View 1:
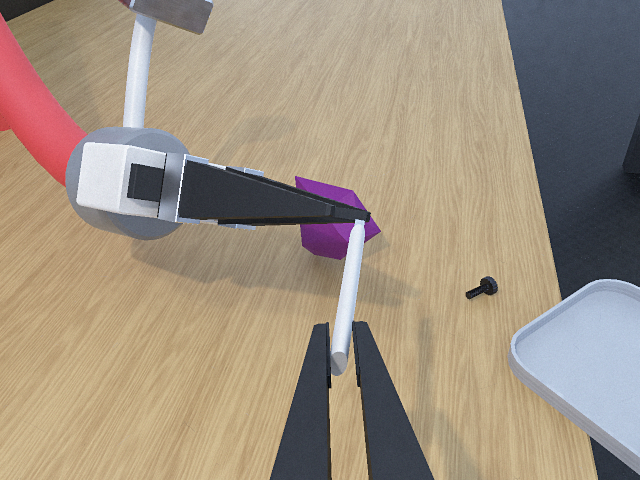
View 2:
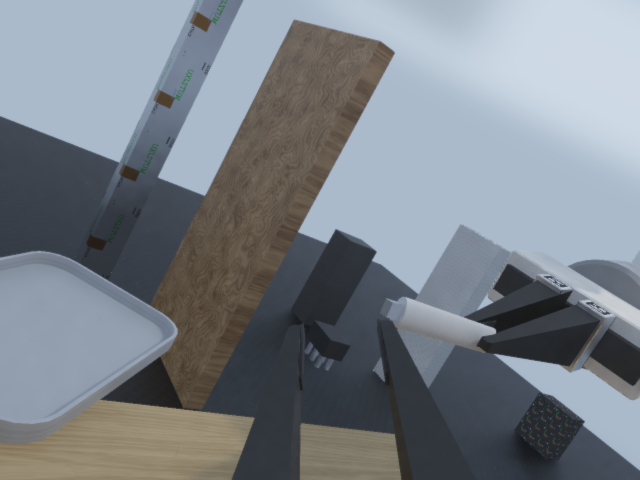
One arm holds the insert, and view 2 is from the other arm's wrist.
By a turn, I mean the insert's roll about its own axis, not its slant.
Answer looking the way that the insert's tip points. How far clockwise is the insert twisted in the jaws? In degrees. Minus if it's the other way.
+11
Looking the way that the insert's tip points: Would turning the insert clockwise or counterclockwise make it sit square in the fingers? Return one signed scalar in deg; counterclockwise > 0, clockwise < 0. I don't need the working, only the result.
+11
